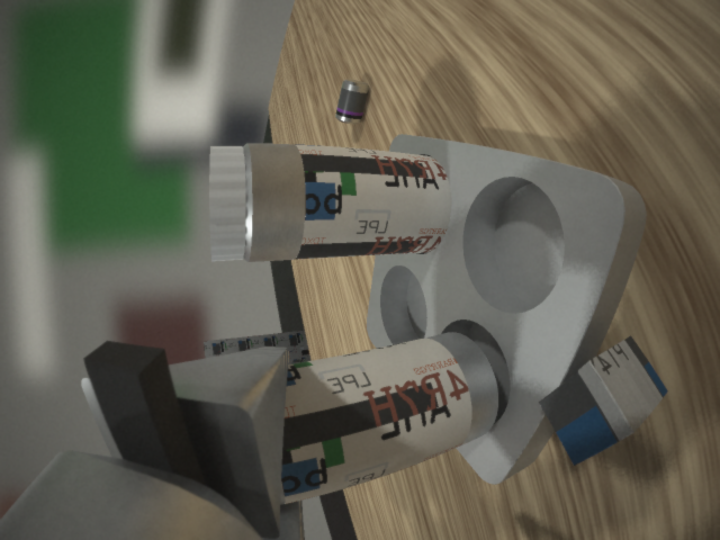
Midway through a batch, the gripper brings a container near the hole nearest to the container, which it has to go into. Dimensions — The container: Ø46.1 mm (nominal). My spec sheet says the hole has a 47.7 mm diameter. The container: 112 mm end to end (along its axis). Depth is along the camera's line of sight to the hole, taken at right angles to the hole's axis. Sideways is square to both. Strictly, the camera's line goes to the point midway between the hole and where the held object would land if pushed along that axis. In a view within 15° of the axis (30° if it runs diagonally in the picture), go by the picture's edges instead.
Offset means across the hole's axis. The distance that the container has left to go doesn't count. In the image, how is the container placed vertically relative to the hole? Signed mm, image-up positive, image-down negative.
-3.3 mm
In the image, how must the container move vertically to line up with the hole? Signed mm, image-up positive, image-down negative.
+3.3 mm
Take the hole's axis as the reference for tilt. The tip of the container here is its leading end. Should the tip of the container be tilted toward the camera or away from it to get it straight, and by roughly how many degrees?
Away from the camera, 1.5°
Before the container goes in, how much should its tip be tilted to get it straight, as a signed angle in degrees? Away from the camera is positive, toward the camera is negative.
+1.5°
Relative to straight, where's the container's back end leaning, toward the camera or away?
It's leaning away from the camera.
